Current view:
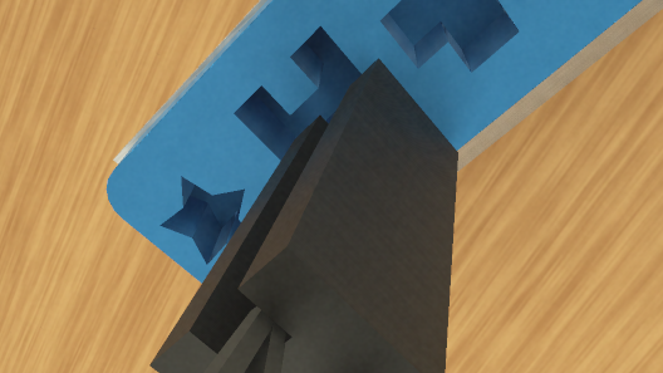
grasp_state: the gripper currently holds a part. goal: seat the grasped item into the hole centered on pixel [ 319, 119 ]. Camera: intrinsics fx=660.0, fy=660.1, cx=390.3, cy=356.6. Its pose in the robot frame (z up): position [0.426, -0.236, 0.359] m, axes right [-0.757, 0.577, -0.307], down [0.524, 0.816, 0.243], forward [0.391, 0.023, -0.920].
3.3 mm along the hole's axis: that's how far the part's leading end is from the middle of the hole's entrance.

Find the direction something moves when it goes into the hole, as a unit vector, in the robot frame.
[0.00, -0.49, -0.87]

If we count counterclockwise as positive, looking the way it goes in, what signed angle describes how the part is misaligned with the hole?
2°

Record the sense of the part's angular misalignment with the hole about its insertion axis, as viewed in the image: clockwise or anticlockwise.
anticlockwise

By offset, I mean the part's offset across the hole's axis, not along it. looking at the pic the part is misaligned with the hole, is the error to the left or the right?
to the right

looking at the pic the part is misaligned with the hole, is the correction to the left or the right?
to the left

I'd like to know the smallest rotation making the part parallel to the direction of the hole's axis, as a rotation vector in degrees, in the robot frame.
[-5, -4, 2]

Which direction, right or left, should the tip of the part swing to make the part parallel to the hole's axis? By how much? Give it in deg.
7° left

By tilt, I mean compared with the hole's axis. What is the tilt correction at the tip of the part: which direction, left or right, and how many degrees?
Left, 7°

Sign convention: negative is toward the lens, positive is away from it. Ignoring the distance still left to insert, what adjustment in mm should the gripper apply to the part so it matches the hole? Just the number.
-4.9

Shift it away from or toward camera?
Toward

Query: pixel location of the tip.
(375, 146)

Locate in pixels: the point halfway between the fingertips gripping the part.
(305, 344)

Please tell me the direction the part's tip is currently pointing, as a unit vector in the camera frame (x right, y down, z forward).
[0.10, -0.60, 0.79]

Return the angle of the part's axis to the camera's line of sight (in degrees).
21

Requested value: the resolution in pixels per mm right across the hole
3.3

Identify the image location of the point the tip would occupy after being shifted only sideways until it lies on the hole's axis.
(319, 122)

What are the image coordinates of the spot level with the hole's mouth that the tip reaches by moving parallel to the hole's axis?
(375, 142)

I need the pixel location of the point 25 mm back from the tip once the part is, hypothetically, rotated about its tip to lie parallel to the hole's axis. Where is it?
(375, 178)

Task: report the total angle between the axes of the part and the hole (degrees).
7
